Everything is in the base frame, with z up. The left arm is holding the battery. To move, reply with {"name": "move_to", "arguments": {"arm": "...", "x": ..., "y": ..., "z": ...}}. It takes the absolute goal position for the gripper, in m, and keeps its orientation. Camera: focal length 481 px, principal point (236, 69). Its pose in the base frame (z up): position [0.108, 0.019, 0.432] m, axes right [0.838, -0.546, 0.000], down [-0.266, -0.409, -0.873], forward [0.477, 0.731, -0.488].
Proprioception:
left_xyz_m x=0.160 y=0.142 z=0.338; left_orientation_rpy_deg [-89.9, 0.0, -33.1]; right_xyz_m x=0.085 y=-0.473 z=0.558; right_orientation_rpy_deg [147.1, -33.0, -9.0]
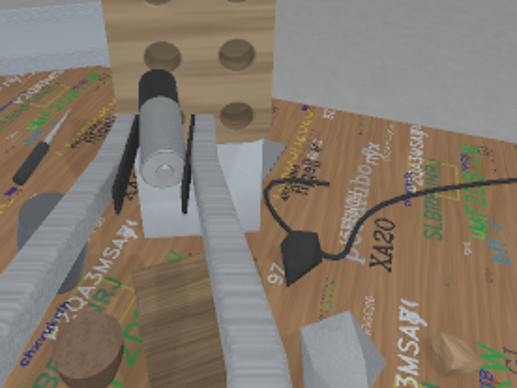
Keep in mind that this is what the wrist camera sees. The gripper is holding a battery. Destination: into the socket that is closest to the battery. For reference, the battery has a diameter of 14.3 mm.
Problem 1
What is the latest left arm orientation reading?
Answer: [-89.9, 0.0, -33.1]
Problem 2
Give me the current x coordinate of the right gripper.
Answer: 0.085
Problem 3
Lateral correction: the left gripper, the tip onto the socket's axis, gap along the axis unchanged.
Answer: {"name": "move_to", "arguments": {"arm": "left", "x": 0.160, "y": 0.142, "z": 0.335}}
